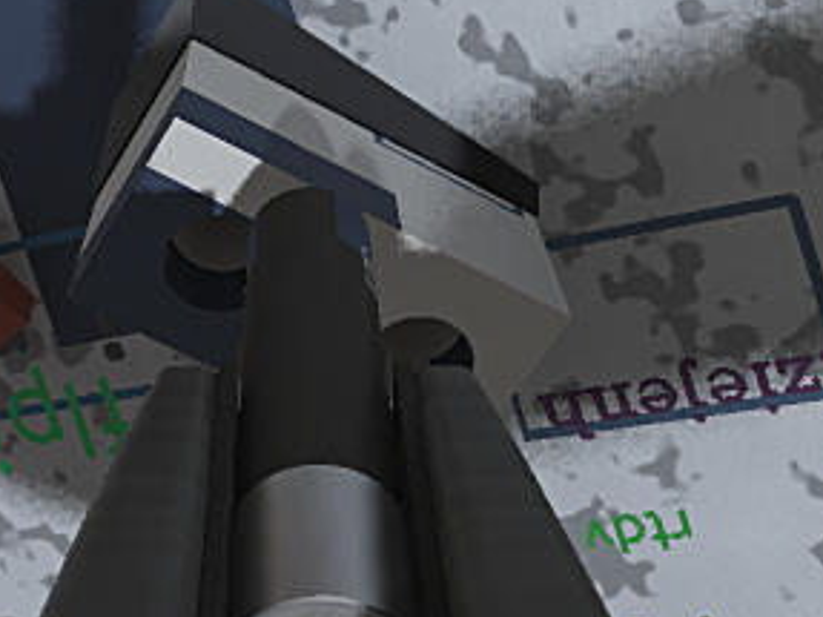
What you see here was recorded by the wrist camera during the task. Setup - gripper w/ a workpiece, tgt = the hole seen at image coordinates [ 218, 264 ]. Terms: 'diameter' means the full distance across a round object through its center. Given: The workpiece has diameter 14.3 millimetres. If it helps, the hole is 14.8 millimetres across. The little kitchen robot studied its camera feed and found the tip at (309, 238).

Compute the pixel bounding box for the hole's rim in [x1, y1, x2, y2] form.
[163, 216, 274, 311]
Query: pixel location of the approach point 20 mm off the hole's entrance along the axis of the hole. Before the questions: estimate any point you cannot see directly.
(207, 379)
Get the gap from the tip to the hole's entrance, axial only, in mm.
10.9
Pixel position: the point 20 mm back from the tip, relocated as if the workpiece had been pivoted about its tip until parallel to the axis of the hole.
(313, 364)
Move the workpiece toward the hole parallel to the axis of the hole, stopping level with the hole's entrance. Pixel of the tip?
(307, 185)
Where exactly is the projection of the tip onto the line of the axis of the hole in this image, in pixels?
(212, 322)
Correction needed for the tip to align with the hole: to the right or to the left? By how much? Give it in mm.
11.2 mm left
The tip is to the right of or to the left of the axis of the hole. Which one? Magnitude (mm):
11.2 mm right
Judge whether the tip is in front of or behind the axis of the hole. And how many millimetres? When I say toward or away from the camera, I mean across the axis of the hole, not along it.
12.4 mm in front
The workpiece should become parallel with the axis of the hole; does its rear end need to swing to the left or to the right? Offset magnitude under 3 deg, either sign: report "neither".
neither
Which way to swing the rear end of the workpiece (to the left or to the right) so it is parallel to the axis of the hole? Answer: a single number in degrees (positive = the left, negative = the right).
0.0
